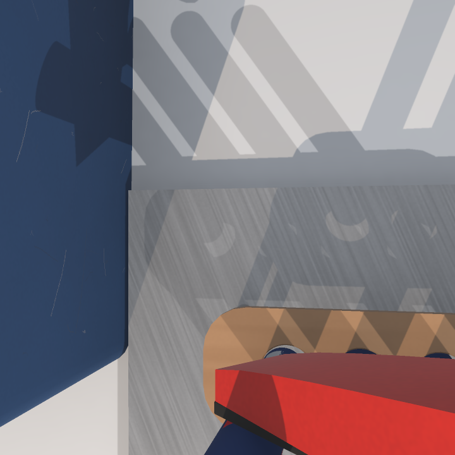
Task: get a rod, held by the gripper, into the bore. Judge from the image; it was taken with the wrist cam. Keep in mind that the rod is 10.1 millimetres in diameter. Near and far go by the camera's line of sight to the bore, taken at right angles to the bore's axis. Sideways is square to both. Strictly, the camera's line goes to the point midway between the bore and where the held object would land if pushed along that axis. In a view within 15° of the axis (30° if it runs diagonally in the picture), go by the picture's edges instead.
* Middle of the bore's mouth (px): [286, 371]
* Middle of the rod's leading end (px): [283, 369]
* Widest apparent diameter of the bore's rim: 55 px
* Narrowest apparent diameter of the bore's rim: 51 px
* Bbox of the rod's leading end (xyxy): [262, 347, 304, 390]
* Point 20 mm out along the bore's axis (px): [275, 400]
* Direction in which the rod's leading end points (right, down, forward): [0.22, 0.00, 0.98]
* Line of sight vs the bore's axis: 17°
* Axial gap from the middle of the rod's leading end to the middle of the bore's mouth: 1 mm
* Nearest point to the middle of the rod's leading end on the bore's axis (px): [286, 373]
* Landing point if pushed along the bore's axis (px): [283, 367]
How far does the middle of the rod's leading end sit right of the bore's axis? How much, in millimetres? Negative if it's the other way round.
-1
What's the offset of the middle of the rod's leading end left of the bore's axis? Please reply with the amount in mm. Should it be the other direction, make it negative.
1
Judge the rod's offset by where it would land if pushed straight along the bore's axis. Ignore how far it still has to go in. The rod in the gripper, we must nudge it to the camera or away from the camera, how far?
Away from the camera, 1 mm.
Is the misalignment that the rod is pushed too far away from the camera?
No
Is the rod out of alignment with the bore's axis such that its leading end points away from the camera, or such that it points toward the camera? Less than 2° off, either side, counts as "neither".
neither
